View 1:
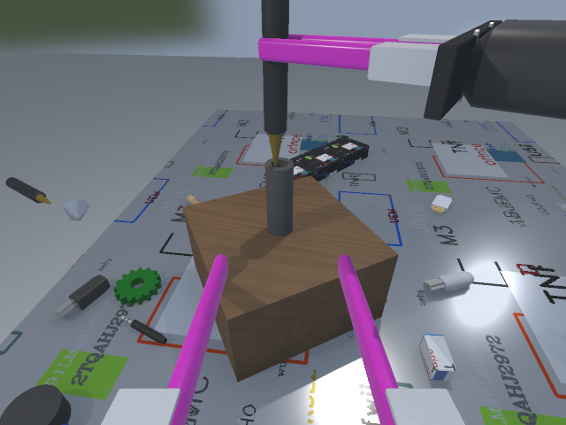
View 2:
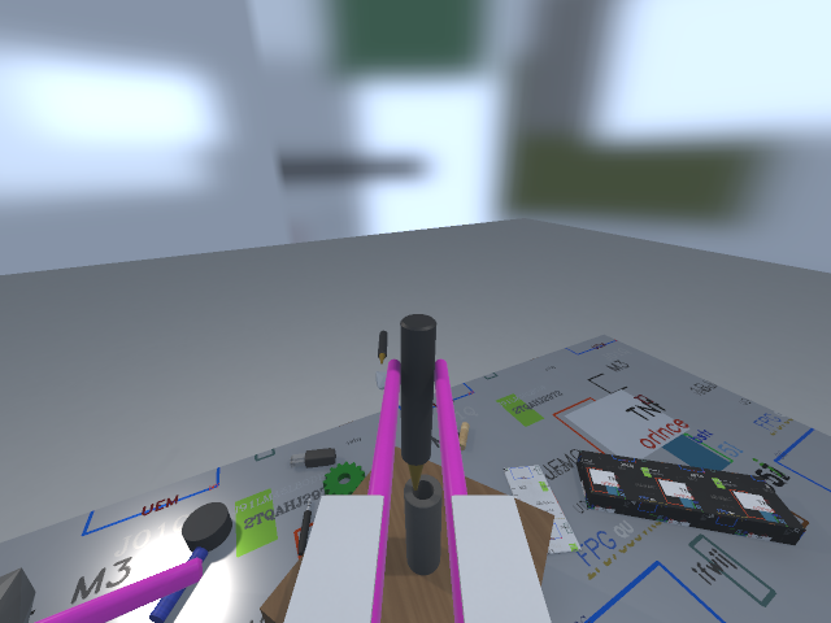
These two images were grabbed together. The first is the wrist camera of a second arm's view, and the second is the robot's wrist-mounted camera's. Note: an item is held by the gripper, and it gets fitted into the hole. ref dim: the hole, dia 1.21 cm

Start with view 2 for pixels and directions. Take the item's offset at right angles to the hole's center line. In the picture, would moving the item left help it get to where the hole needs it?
No
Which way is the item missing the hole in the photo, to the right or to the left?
It's missing it to the left.
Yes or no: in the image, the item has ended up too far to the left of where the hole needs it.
Yes
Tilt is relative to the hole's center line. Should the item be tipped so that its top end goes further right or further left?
left
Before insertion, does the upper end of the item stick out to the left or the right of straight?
right
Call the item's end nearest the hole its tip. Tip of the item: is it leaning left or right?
Left.
